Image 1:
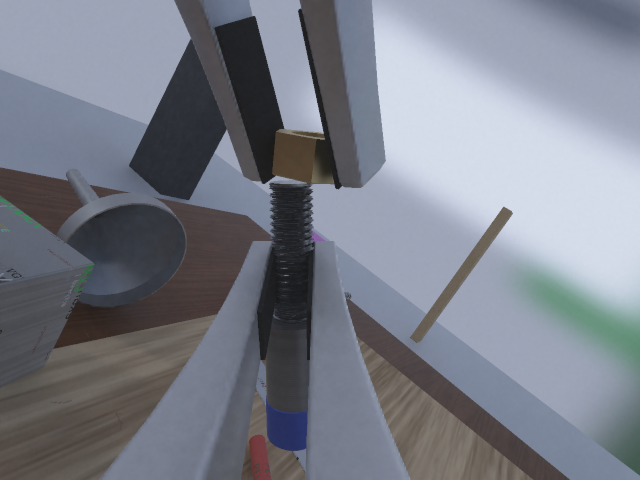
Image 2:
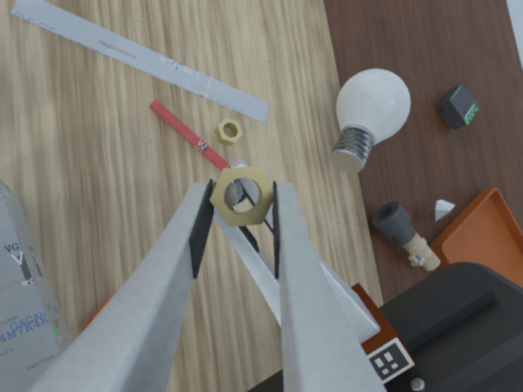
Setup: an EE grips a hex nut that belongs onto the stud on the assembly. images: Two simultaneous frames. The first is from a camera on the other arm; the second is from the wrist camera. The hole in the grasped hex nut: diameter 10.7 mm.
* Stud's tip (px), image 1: (291, 182)
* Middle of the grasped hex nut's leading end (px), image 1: (312, 176)
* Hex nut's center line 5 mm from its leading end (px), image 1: (315, 152)
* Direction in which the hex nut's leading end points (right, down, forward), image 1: [-0.12, 0.94, 0.31]
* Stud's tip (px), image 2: (223, 194)
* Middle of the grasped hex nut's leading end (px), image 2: (240, 194)
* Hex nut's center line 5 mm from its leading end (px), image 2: (242, 195)
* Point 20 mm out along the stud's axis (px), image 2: (213, 201)
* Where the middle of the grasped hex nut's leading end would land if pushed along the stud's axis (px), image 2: (241, 193)
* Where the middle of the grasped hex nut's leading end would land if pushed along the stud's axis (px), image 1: (312, 183)

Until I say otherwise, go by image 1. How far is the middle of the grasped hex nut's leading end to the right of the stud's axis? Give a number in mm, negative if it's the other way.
4.5

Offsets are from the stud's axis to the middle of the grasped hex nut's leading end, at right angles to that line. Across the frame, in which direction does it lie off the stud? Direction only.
right

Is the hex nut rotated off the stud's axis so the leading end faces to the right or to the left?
Left

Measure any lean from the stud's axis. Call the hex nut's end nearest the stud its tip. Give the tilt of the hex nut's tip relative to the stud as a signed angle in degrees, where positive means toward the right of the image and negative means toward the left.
-7°

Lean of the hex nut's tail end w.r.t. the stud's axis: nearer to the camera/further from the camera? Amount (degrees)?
Nearer, 5°

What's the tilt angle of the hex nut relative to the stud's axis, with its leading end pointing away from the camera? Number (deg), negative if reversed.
5

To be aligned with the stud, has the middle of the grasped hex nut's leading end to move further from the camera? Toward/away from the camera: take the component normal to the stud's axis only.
Yes

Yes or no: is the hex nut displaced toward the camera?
Yes
